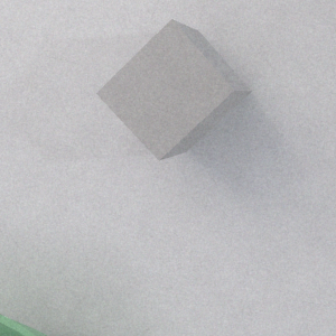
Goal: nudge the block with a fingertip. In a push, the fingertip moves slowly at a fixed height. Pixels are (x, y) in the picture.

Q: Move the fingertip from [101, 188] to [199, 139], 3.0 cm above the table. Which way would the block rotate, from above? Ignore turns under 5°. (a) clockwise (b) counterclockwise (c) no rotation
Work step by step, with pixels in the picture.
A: In the picture, it goes mostly right.
The center of mass is at [179, 92]. Projected to the push's height, it's at [172, 92].
The push's line passes below the center of mass.
Pushing right, below the center of mass, turns it counterclockwise.
Answer: b
